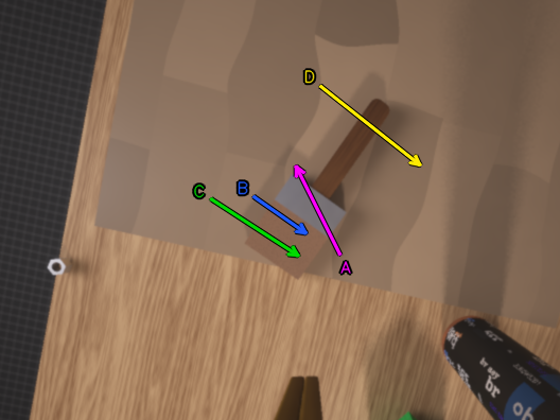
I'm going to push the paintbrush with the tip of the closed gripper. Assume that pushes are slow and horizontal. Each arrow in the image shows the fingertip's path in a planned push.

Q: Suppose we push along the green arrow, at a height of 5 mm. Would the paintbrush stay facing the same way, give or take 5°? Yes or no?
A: No
